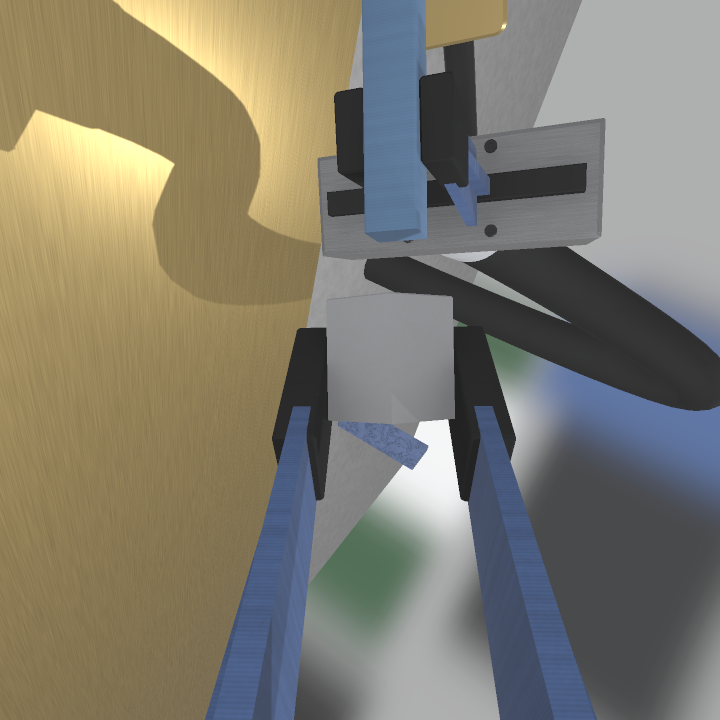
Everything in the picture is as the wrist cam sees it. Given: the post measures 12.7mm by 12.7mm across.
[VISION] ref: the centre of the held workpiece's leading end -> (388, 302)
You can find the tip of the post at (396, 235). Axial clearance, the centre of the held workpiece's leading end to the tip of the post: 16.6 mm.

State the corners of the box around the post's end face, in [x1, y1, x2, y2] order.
[363, 228, 427, 242]

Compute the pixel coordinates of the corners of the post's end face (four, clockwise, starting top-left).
(363, 232), (417, 228), (427, 238), (378, 242)

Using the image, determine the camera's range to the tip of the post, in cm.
11.9 cm

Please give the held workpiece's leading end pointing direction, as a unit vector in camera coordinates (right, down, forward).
[-0.02, -1.00, 0.01]

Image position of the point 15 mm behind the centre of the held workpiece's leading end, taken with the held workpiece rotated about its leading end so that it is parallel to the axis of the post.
(389, 370)

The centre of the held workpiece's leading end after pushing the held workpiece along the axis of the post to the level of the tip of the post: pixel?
(387, 225)

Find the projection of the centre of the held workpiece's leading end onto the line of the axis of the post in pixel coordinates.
(397, 305)

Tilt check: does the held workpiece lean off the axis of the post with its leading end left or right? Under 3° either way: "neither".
neither

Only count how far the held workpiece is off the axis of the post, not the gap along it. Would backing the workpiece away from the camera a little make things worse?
No

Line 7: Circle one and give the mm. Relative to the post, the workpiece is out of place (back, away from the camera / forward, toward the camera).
Forward, toward the camera, 11 mm

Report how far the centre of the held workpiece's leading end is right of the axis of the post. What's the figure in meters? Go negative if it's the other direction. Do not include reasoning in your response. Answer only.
-0.002

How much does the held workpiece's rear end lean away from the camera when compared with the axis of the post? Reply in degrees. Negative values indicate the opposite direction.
-4

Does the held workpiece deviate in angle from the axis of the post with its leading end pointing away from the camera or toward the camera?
away

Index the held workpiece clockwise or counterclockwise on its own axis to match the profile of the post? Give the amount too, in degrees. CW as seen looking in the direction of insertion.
counterclockwise, 16°

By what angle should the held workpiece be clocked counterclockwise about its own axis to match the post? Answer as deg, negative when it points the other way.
16

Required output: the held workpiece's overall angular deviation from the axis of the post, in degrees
4°
